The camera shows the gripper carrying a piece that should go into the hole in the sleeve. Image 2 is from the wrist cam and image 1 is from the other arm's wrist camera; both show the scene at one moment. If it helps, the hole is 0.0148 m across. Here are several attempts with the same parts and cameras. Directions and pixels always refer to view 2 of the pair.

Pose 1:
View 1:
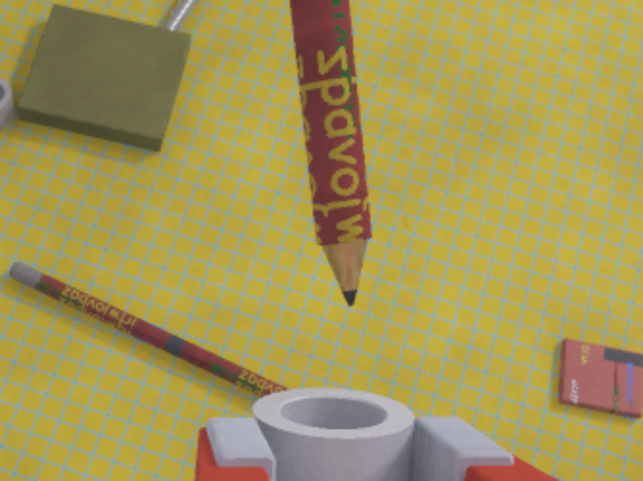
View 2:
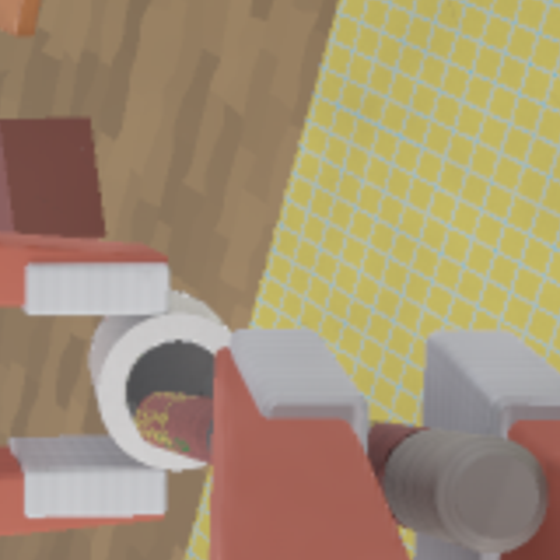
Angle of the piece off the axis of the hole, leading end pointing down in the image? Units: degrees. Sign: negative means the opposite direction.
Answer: +8.4

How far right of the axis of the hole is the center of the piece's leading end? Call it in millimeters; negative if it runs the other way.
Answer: -5

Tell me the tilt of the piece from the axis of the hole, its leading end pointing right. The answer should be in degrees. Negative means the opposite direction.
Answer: -5.0

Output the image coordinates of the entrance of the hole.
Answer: (177, 392)

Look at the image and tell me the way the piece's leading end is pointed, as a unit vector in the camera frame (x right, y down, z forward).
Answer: [-0.11, 0.02, 0.99]

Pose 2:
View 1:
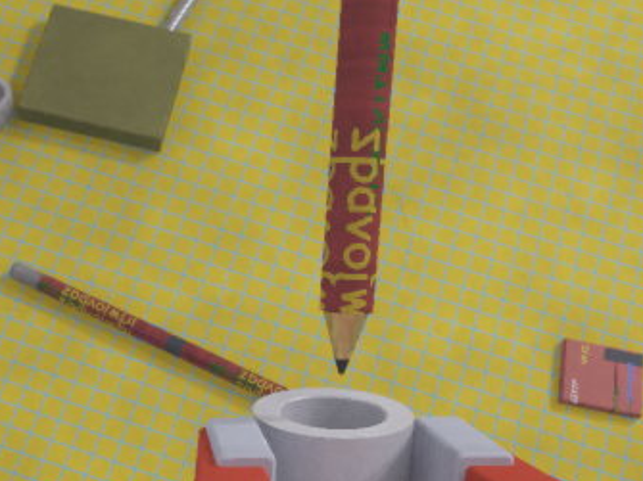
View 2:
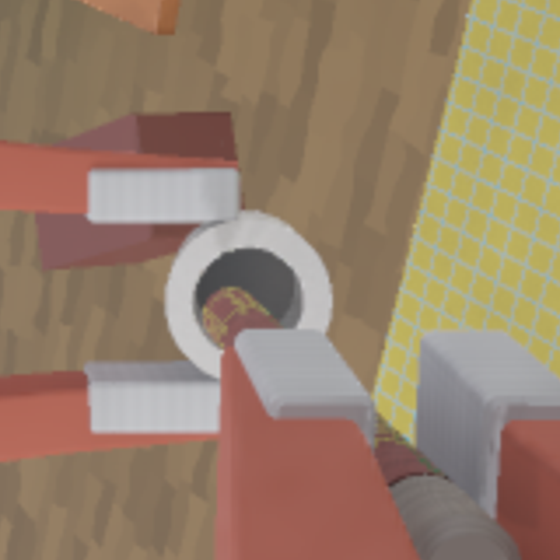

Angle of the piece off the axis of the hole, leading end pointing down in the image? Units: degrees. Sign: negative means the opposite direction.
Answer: -2.1

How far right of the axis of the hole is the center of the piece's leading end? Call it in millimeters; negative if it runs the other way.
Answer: -3

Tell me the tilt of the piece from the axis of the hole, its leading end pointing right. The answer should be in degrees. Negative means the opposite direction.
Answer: -6.1

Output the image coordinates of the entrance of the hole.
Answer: (248, 301)

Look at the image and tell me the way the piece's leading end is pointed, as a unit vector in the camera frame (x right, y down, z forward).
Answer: [-0.02, -0.13, 0.99]

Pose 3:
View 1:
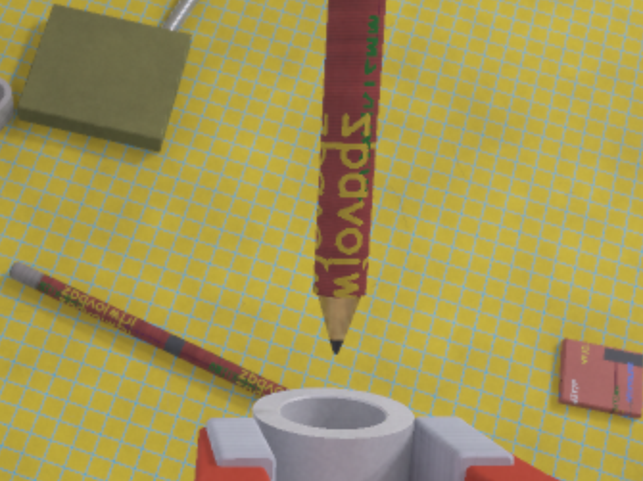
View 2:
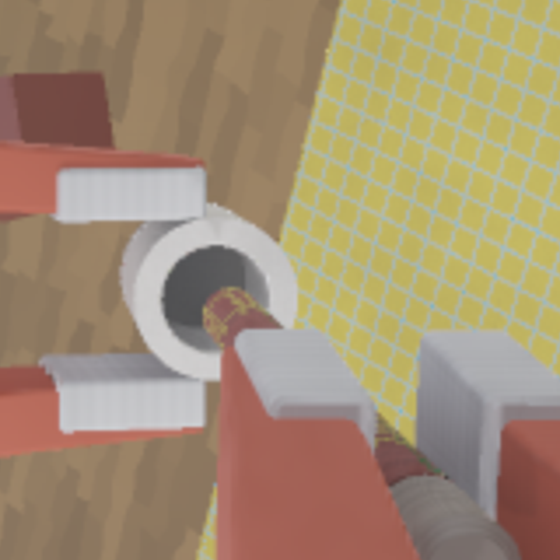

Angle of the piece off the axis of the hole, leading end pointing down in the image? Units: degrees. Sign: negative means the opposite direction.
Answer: 0.0

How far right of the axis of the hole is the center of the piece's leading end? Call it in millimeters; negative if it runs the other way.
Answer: 0

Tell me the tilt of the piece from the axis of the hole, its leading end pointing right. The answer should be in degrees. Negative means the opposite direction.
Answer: 0.0

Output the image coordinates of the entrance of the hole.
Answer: (215, 299)

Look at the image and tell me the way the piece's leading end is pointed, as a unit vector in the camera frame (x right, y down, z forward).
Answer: [-0.02, -0.13, 0.99]

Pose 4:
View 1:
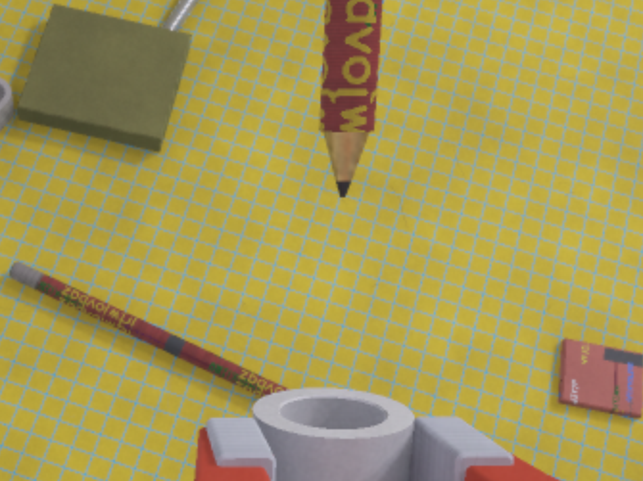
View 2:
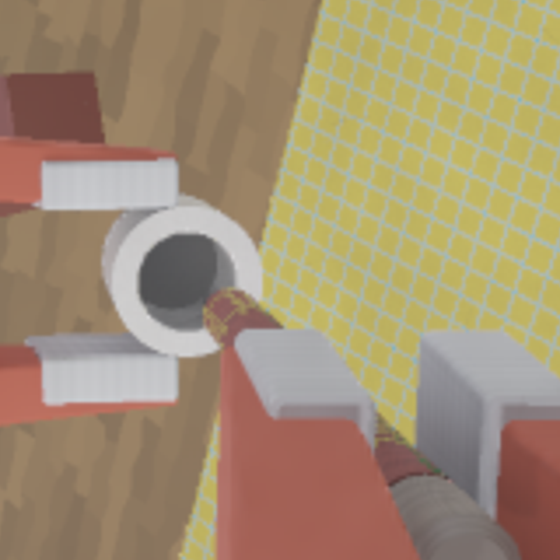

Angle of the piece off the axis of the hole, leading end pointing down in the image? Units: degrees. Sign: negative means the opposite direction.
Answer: 0.0

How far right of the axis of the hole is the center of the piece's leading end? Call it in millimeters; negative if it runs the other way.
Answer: +2

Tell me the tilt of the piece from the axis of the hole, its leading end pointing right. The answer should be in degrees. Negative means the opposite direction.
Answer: 0.0

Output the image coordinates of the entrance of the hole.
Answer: (187, 281)

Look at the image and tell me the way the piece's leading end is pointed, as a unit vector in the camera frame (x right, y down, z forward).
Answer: [-0.02, -0.13, 0.99]

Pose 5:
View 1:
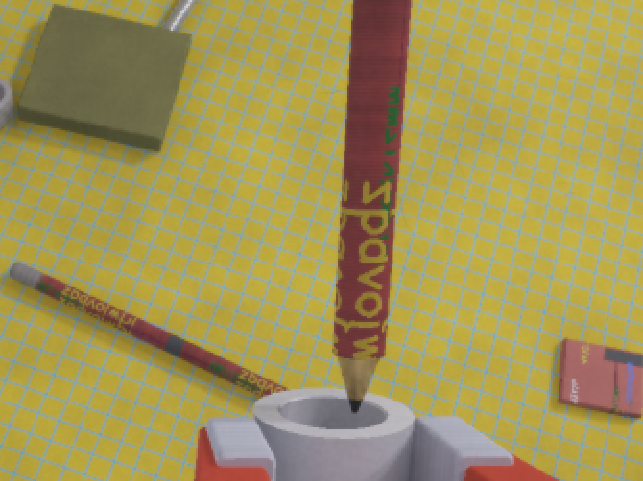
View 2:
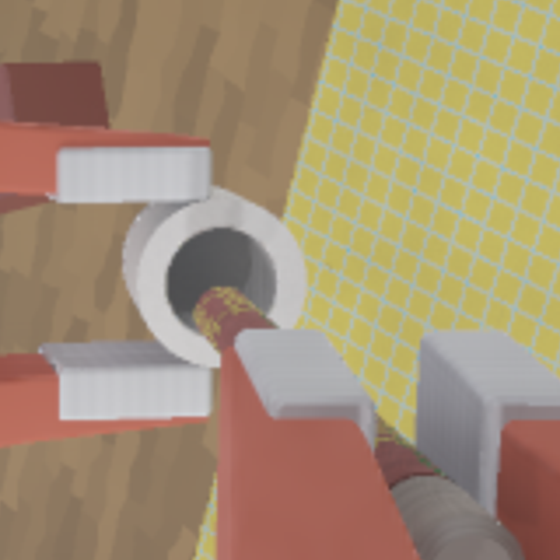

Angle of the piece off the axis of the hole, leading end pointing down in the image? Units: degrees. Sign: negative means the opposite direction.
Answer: -0.1

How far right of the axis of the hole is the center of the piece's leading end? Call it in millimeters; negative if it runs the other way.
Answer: -1

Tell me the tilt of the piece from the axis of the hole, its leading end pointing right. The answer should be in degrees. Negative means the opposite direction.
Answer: -0.4

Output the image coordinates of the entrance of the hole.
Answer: (221, 283)

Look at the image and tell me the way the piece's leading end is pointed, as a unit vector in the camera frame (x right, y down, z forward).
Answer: [-0.04, -0.13, 0.99]
